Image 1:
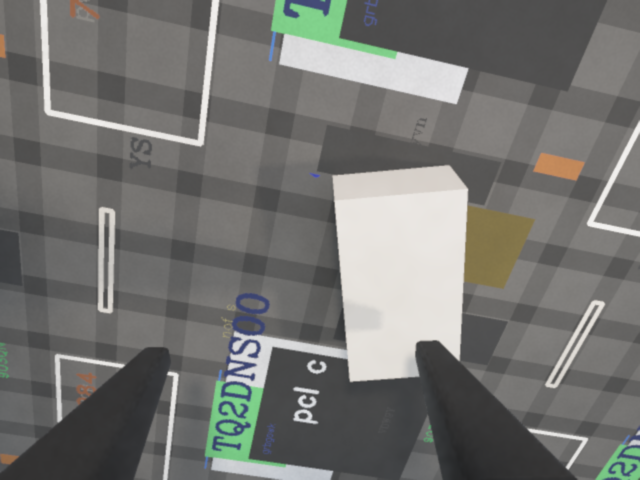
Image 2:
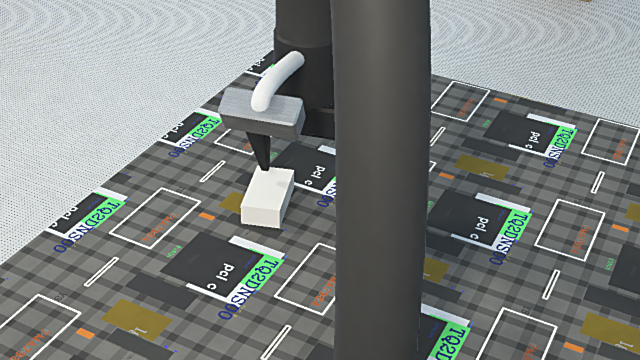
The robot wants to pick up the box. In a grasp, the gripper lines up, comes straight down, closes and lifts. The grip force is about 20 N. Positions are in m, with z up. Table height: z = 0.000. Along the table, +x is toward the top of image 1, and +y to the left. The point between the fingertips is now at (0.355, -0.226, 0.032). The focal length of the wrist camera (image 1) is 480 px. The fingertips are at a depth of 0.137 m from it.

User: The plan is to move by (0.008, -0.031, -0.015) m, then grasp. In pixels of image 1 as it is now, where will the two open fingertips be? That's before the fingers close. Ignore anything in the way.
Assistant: (282, 303) and (511, 297)

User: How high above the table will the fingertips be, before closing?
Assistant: 0.017 m

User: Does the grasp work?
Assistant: Yes

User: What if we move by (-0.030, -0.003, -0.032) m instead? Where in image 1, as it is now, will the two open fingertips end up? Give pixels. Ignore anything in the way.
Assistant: (213, 361) and (401, 357)

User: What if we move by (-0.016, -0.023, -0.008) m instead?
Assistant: (258, 376) and (480, 371)

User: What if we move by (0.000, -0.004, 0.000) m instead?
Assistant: (184, 356) and (430, 350)
